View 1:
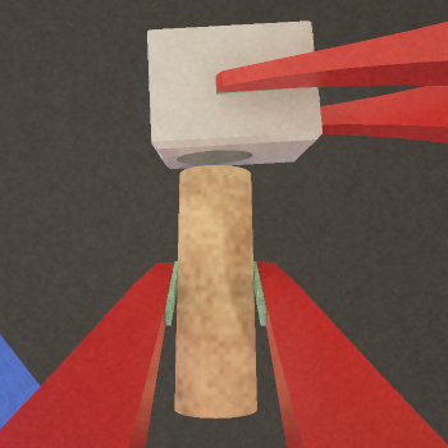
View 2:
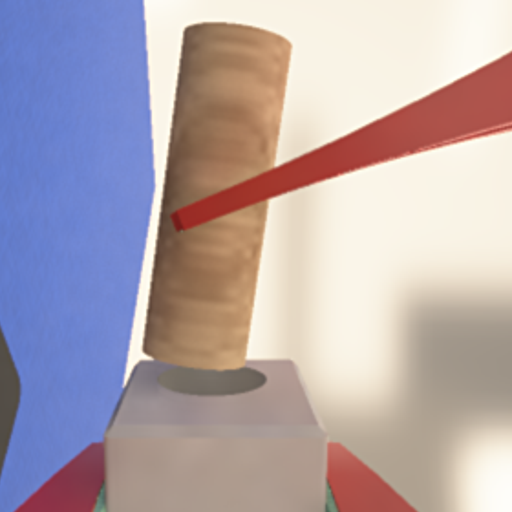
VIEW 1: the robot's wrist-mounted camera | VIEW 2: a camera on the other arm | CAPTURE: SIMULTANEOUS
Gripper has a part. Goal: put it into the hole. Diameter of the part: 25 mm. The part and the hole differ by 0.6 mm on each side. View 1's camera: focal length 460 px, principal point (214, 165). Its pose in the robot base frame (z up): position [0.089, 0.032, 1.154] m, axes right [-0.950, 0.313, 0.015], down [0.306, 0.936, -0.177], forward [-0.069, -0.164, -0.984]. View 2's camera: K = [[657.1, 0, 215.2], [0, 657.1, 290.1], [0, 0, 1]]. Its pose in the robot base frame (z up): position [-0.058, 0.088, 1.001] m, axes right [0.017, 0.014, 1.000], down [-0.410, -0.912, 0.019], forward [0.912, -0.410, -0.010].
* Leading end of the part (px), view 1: (215, 175)
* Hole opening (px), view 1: (214, 157)
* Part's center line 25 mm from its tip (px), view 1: (215, 247)
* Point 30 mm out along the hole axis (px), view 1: (220, 246)
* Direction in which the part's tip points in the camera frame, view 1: [0.00, -0.96, 0.30]
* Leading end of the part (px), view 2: (193, 356)
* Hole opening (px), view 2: (212, 378)
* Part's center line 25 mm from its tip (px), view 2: (208, 252)
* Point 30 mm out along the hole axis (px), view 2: (212, 253)
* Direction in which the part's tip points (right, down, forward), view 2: [-0.14, 0.98, 0.10]
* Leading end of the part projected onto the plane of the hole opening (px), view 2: (193, 378)
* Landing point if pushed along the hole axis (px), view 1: (214, 159)

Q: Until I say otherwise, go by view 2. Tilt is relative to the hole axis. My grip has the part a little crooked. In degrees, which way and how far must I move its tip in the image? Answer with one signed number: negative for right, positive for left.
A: -8°

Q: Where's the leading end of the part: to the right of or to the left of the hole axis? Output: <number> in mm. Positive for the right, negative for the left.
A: -4

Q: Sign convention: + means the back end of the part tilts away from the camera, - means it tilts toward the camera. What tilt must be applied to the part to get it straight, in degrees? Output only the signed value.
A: -3
